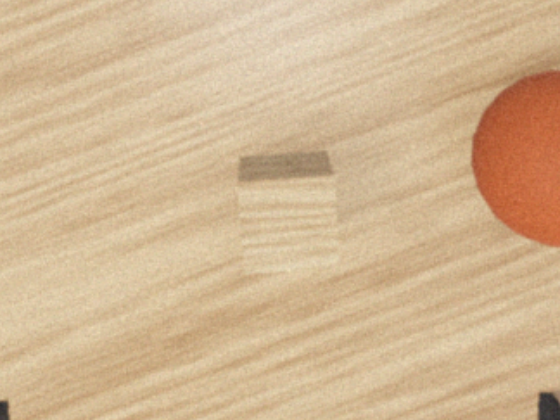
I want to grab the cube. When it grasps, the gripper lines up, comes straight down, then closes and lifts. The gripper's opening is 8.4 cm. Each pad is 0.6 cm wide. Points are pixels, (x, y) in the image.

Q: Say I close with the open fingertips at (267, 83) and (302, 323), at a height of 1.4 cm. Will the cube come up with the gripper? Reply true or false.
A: true
